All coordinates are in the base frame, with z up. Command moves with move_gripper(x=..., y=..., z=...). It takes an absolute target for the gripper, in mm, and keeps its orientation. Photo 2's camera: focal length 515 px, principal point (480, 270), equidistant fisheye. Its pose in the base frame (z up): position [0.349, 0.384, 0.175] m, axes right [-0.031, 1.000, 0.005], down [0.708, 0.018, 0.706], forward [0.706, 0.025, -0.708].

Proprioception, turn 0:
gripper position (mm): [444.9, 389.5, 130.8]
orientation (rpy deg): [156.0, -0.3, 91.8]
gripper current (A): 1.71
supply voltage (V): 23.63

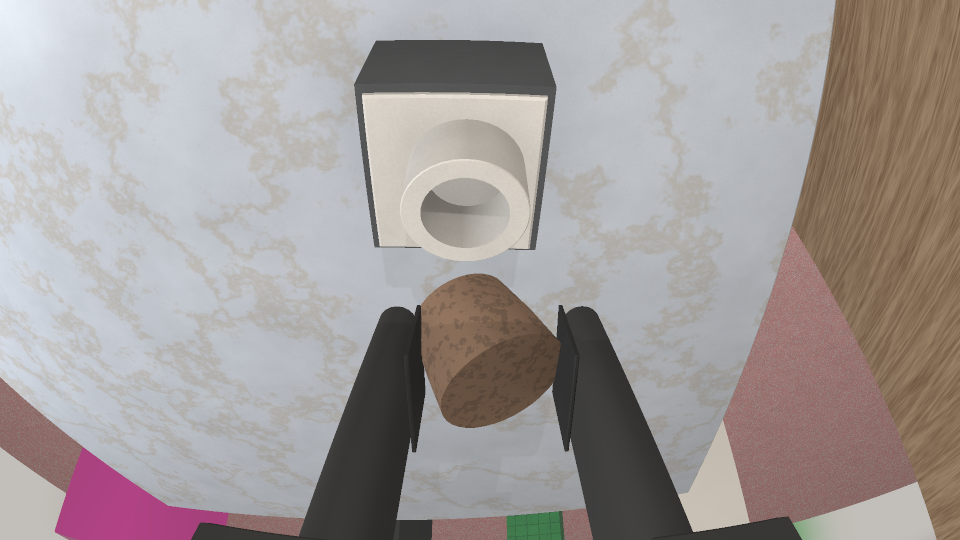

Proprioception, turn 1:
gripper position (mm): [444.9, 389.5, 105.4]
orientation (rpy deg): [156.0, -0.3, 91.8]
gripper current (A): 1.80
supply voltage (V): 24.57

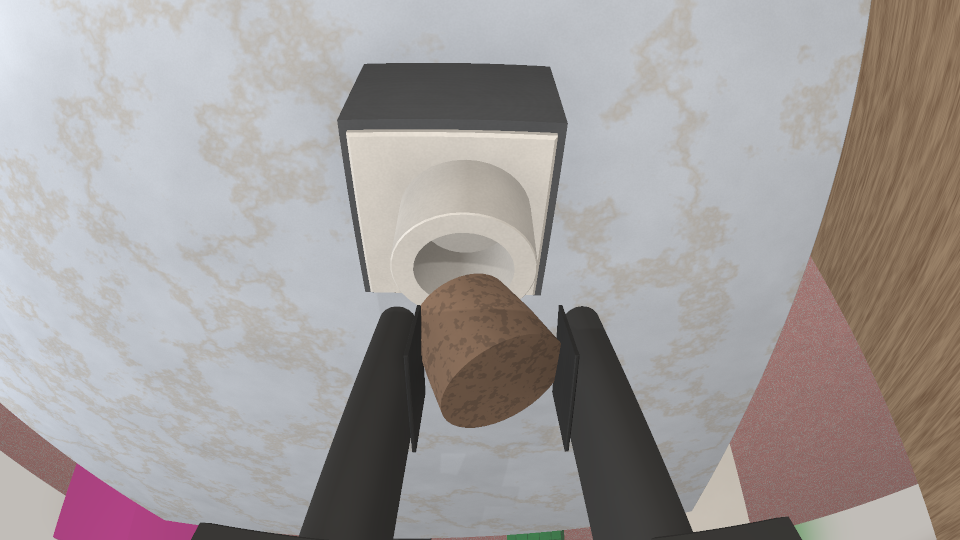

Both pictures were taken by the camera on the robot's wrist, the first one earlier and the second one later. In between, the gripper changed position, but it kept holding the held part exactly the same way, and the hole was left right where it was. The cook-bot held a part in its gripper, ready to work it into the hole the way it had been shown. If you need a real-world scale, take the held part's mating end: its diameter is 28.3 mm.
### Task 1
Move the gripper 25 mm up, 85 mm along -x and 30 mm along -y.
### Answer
move_gripper(x=359.9, y=359.5, z=130.4)
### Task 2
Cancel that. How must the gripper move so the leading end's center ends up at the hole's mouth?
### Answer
move_gripper(x=452.1, y=389.7, z=83.4)
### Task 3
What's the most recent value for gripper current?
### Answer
1.80 A
